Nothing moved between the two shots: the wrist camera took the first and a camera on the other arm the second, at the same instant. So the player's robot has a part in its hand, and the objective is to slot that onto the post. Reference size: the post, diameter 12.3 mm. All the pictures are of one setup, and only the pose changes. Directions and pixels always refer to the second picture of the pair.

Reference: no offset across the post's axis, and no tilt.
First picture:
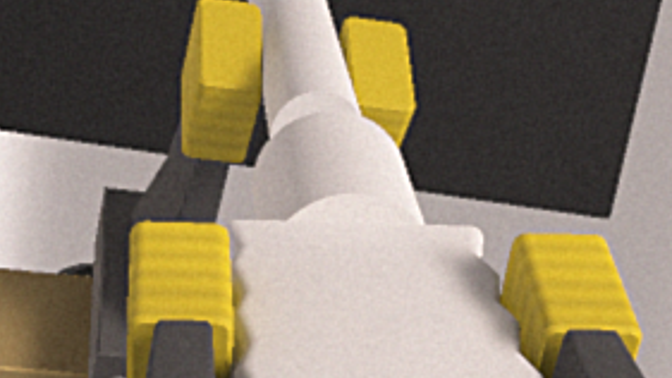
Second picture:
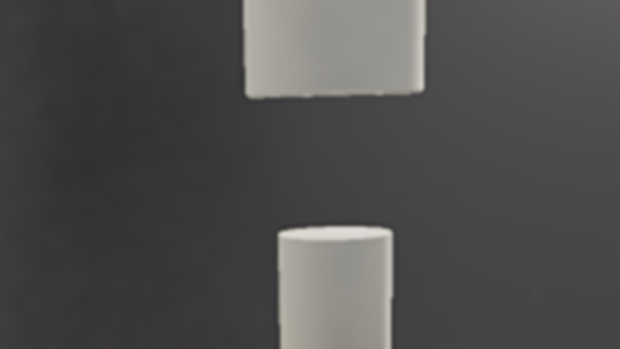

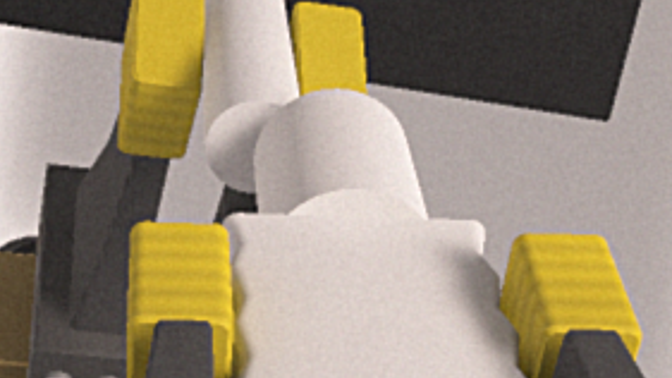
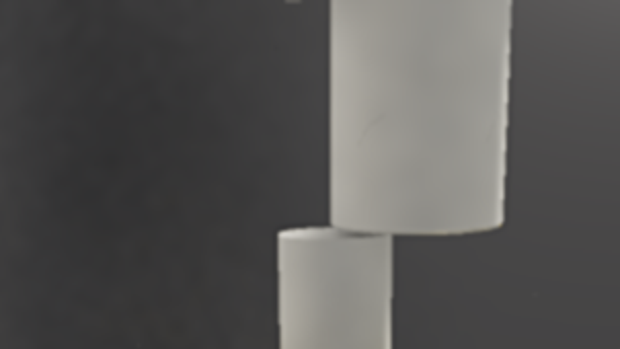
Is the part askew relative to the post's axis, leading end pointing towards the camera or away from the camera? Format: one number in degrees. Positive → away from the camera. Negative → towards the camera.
1

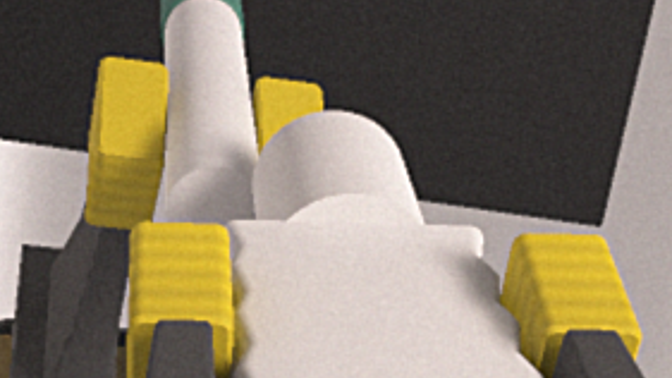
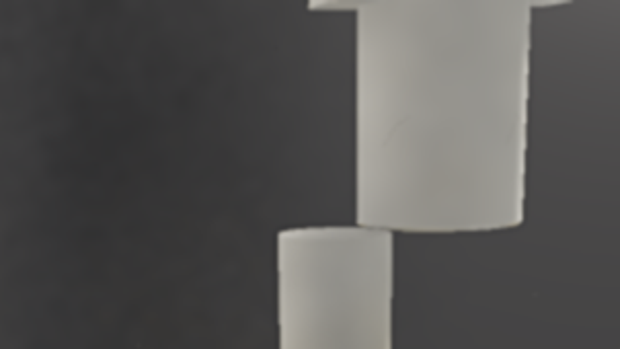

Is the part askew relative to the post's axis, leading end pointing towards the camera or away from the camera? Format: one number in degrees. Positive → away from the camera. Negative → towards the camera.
0

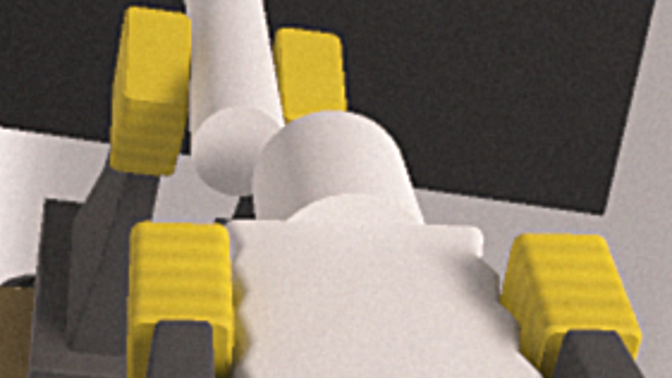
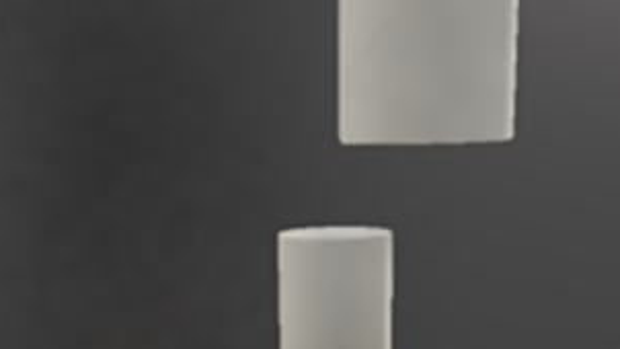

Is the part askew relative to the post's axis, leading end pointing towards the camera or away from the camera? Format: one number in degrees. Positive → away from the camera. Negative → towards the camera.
0

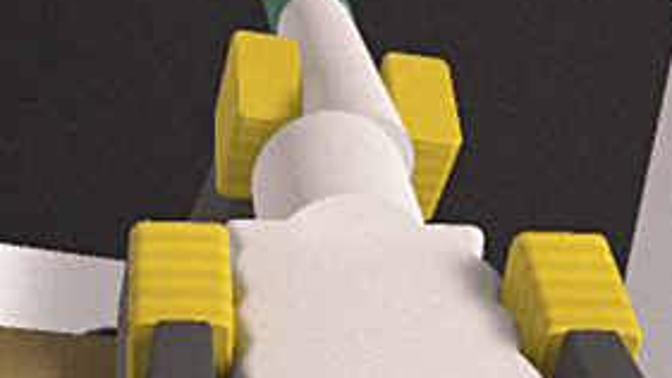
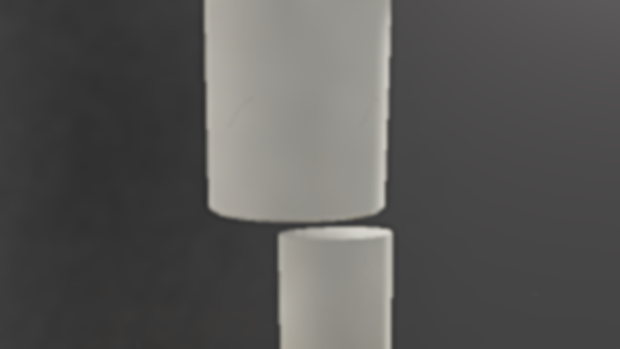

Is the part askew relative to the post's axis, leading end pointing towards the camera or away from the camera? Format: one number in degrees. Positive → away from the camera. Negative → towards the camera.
5

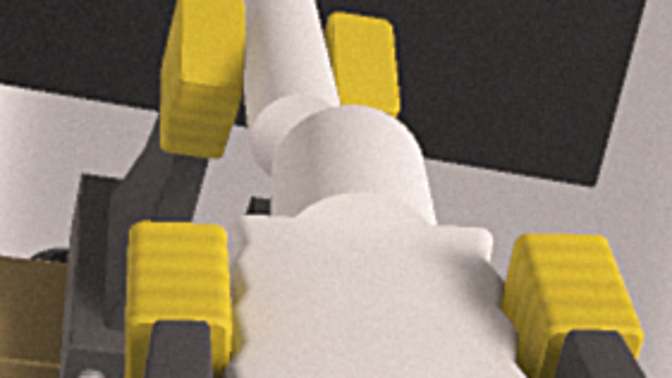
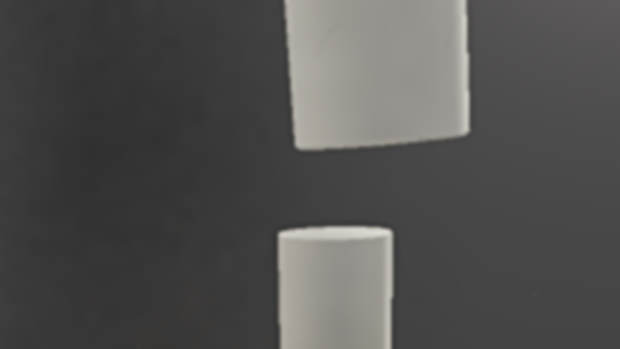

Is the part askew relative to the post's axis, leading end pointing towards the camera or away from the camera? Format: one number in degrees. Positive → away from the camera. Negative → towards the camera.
1
